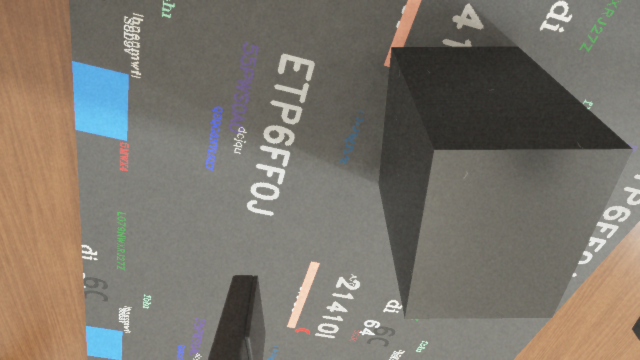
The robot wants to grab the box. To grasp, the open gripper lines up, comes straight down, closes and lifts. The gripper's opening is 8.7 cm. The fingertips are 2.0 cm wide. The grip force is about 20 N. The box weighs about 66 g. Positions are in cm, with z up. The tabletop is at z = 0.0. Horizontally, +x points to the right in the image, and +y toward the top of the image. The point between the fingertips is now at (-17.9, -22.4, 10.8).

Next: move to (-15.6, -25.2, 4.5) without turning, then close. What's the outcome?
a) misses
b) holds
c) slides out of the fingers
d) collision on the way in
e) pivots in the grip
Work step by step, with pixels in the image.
Open fingertips: (345, 216) and (575, 213)
Their height above the table: 4.5 cm
Way in: clear.
The fingers overlap it by 3.3 cm from their tips.
Width at the pads: 4.9 cm
Once gripped, the pads press on it head-on.
Weight: about 66 g
Center of mass: (465, 172), 1.5 cm horizontally from the middle of where it's gripped
The pads can hold that.
Answer: b

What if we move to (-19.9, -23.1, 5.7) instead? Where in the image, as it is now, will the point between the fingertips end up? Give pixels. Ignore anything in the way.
(351, 189)

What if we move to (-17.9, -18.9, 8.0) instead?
(451, 105)

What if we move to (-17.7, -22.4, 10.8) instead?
(465, 303)

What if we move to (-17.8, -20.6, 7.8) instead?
(440, 160)

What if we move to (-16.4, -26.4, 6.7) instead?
(447, 282)
